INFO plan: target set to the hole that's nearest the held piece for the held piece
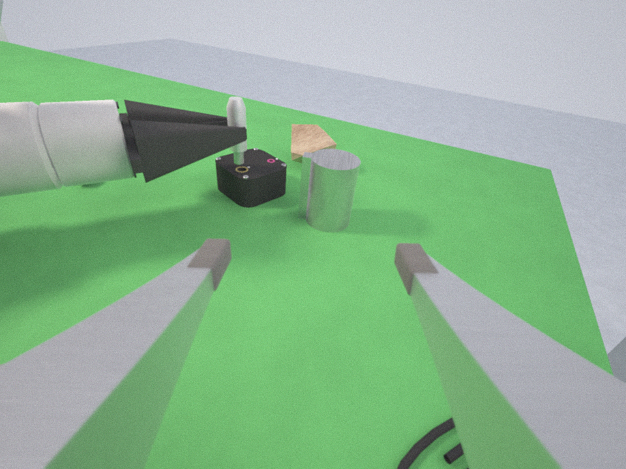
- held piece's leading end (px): [239, 163]
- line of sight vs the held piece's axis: 64.6°
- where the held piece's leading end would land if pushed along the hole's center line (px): [239, 170]
